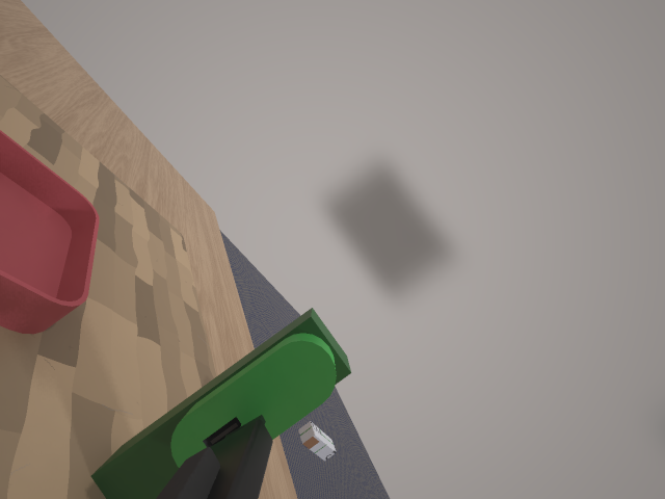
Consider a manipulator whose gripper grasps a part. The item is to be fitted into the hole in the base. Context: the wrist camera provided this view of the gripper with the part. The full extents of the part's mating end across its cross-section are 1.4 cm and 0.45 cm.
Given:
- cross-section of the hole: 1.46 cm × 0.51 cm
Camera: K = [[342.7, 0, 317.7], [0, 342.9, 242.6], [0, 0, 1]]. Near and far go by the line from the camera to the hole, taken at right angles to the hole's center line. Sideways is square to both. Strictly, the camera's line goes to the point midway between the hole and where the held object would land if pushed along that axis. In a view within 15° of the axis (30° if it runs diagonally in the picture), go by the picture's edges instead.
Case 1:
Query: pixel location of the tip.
(247, 430)

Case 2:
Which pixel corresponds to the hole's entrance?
(223, 434)

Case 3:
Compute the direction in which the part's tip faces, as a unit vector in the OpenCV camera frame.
[0.01, 0.03, 1.00]

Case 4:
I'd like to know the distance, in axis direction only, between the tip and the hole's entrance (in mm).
4.8 mm

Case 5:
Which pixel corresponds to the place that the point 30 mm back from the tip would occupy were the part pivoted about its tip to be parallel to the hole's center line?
(222, 492)

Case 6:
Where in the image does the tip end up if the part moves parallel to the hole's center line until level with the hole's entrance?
(250, 423)

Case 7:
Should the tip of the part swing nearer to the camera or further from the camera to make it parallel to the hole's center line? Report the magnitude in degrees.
0°

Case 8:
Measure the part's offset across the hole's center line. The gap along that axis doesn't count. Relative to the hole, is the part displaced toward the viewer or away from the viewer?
Toward the viewer

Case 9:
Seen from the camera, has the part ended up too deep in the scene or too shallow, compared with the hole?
Too shallow

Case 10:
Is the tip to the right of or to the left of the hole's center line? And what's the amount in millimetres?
right, 6.8 mm

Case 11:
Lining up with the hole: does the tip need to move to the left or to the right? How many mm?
left, 6.8 mm

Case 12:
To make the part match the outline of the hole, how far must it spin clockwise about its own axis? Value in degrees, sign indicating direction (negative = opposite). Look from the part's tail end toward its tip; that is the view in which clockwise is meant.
-6
